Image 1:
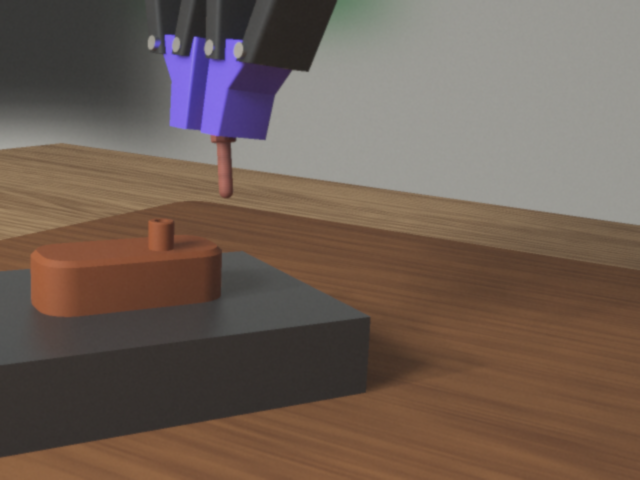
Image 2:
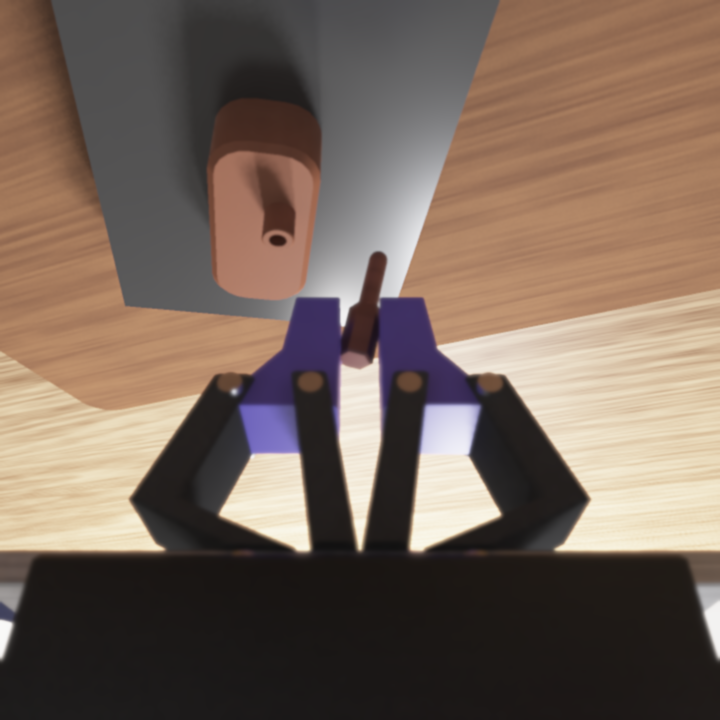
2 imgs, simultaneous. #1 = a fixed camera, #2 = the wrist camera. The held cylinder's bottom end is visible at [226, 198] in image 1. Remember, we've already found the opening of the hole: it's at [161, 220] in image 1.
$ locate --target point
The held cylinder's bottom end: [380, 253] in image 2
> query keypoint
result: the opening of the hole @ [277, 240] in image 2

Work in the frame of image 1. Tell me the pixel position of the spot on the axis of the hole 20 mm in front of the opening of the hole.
[162, 160]
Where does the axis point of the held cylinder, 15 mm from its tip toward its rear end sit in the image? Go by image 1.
[224, 149]
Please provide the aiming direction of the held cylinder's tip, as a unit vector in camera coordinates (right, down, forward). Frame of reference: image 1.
[0.05, 1.00, 0.05]
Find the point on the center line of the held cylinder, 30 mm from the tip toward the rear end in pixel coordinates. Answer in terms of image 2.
[355, 356]
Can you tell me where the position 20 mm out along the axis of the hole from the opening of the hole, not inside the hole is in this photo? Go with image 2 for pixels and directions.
[272, 303]
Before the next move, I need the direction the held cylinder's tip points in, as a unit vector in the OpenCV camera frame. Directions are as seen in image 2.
[0.19, -0.82, 0.54]
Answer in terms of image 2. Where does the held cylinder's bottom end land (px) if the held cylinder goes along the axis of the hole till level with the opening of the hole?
[379, 218]
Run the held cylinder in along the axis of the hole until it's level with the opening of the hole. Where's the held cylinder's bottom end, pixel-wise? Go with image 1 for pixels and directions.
[225, 233]
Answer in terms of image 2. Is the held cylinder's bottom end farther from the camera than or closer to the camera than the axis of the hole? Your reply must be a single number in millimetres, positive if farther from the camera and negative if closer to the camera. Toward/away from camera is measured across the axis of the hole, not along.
-10
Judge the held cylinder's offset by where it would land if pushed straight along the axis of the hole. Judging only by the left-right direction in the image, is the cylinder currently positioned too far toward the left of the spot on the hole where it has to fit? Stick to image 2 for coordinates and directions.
No
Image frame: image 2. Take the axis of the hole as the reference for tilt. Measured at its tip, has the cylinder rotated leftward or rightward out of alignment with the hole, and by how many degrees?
Rightward, 11°
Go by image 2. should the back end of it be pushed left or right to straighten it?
right
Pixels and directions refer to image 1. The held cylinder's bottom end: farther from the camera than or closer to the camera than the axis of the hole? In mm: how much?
Closer, 18 mm
